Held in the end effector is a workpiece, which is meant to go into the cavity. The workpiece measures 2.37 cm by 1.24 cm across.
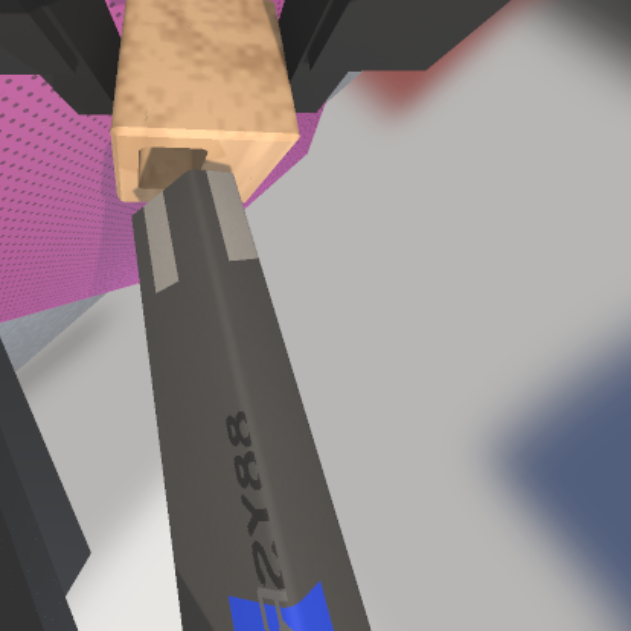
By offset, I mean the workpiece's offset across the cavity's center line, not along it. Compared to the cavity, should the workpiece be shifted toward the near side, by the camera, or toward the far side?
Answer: Toward the near side, 2.1 mm.
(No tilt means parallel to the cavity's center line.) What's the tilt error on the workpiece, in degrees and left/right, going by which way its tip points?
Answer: 11° left
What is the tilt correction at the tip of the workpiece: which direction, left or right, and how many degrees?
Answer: Right, 11°
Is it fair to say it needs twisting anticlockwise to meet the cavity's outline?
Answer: Yes
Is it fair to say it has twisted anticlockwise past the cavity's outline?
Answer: No
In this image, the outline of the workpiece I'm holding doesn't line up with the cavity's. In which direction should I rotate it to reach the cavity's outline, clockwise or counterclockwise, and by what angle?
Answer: Counterclockwise, 29°.
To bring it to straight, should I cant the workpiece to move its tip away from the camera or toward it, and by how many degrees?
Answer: Tip toward the camera, 4°
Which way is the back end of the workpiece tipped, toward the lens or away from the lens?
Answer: Toward the lens
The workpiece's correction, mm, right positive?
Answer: -2.5 mm
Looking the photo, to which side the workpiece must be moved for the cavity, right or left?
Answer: Left
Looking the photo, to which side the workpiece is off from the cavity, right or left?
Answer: Right
